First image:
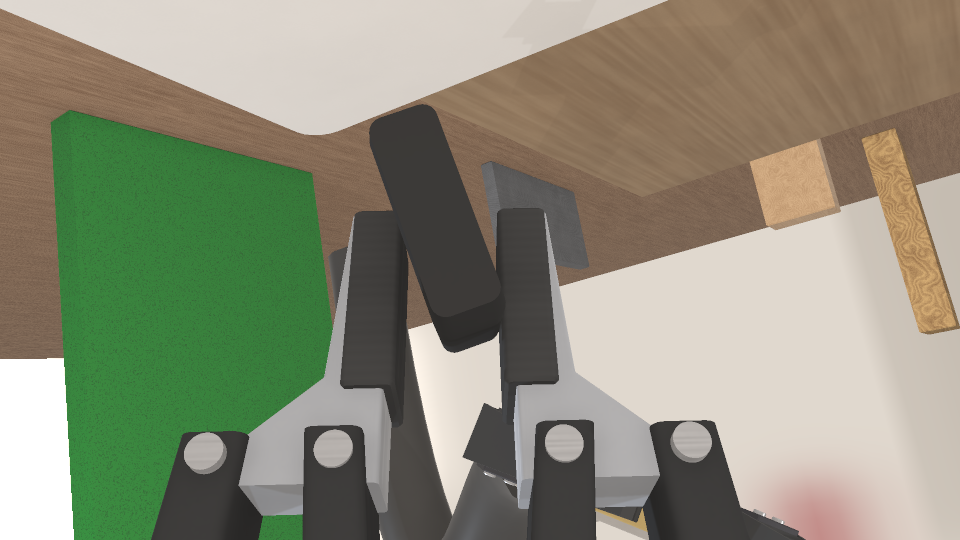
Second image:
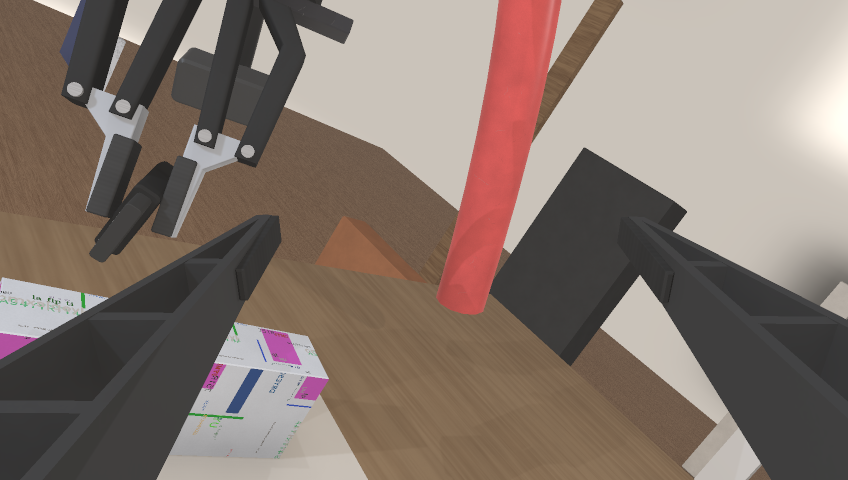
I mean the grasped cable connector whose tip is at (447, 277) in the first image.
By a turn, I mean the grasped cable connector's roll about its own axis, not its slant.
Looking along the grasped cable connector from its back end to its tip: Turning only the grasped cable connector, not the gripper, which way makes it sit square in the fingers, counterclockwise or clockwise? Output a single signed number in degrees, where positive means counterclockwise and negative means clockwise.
-19
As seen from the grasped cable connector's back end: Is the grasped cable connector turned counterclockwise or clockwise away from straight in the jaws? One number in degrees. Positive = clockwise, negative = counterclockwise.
-19
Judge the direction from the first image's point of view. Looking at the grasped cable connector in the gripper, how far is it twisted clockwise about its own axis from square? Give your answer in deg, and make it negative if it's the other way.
-19
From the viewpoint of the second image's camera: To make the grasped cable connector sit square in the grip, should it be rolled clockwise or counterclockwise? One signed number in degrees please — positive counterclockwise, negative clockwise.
19
